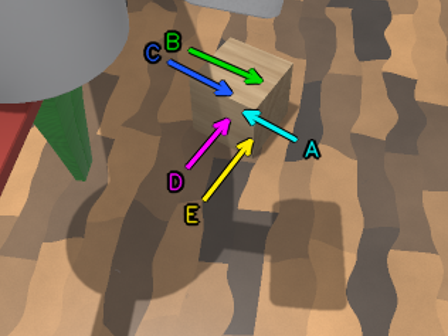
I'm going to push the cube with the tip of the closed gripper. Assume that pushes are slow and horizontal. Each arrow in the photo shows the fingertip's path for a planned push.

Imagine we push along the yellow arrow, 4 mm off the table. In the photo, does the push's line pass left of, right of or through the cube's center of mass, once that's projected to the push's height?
Right of it

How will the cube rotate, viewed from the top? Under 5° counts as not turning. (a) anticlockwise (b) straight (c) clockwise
a
